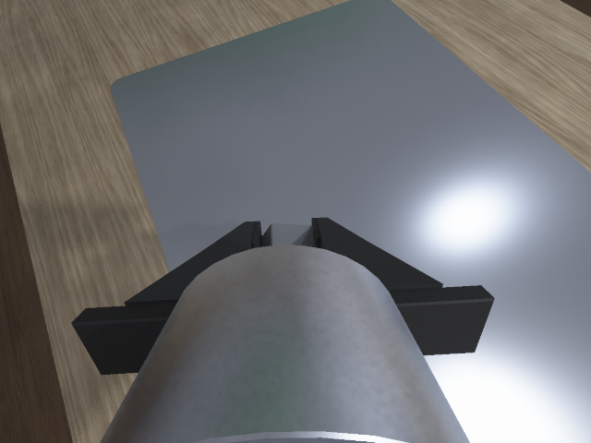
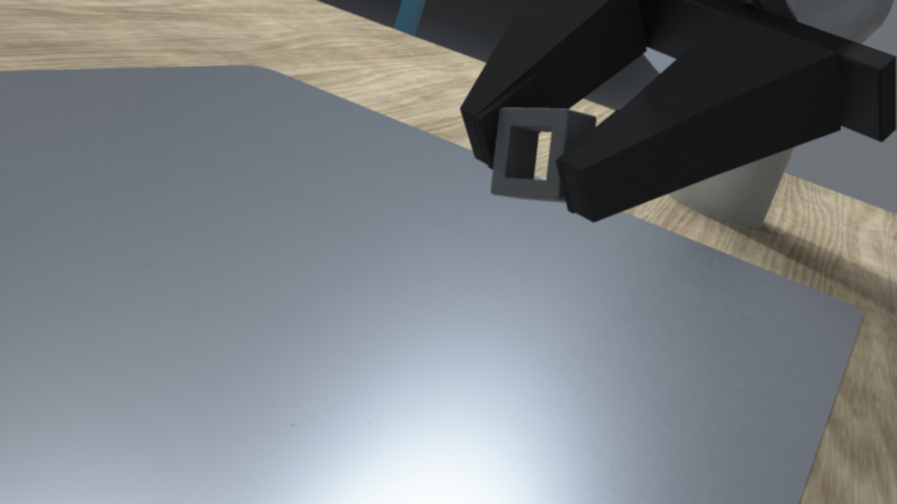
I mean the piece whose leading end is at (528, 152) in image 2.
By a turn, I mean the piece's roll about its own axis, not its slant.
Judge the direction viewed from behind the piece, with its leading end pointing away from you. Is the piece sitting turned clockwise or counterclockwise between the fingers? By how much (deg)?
clockwise, 19 degrees
